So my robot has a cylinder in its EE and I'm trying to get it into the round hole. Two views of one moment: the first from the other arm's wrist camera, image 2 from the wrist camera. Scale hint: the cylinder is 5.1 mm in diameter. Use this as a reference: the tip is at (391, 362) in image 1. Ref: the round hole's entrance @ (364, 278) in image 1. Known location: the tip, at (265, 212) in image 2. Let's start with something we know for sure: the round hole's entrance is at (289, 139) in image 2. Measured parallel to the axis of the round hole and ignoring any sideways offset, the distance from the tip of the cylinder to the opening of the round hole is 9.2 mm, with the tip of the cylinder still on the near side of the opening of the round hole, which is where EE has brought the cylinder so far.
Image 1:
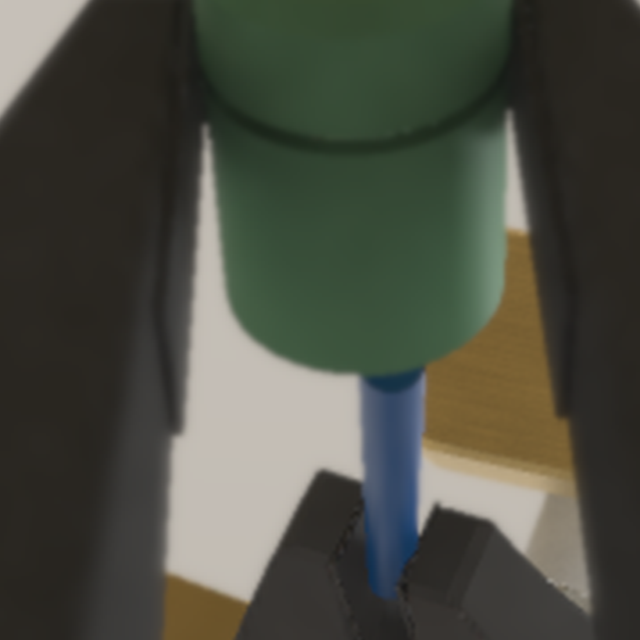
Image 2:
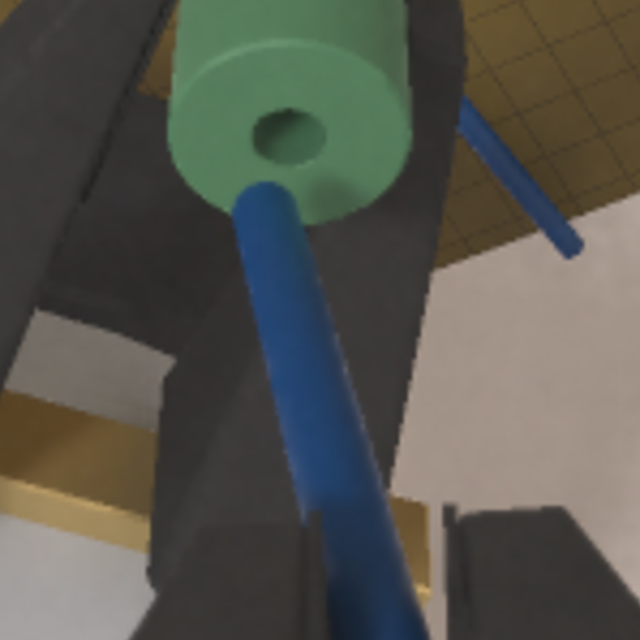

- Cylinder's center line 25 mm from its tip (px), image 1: (391, 460)
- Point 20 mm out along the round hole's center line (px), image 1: (370, 446)
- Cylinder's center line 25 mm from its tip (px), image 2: (304, 359)
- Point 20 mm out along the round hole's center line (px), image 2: (285, 313)
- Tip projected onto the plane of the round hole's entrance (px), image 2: (267, 135)
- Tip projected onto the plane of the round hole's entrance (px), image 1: (389, 280)
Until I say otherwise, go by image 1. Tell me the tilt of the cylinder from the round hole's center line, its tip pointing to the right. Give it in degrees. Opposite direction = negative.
0.3
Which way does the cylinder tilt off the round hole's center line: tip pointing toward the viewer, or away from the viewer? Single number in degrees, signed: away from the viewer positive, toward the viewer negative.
-20.2
